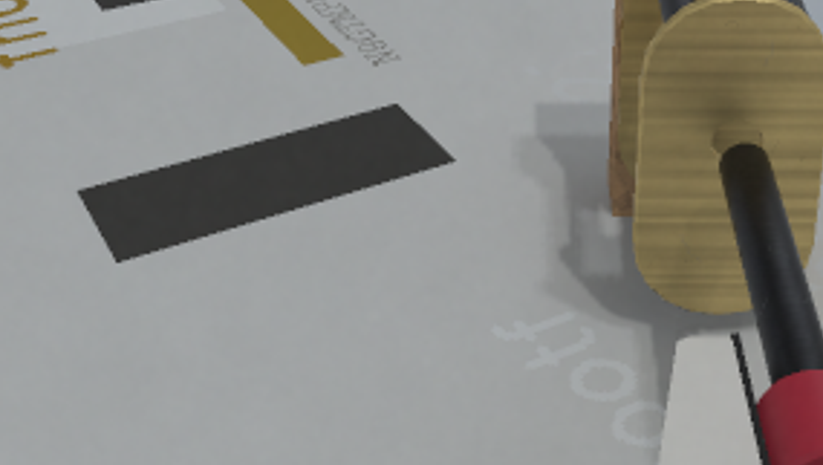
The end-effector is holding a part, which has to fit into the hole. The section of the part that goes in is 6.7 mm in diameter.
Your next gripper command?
It's lined up and straight, so guide it straight in.
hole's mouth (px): (737, 142)
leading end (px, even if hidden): (743, 162)
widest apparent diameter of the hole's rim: 52 px
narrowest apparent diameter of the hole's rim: 44 px
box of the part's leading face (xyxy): [722, 144, 764, 180]
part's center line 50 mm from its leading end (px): (817, 431)
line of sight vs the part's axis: 33°
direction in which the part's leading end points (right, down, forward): [0.01, -0.42, 0.91]
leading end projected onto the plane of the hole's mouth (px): (737, 143)
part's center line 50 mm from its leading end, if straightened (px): (821, 432)
